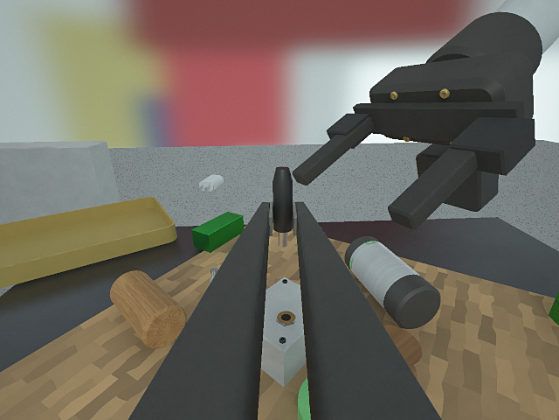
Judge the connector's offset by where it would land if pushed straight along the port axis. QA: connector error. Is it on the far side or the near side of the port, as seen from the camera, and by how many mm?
Near side, 2.9 mm

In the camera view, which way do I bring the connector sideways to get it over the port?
To the right

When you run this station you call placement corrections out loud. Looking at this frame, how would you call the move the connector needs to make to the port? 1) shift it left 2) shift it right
2

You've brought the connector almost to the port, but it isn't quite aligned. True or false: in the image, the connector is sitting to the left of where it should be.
True
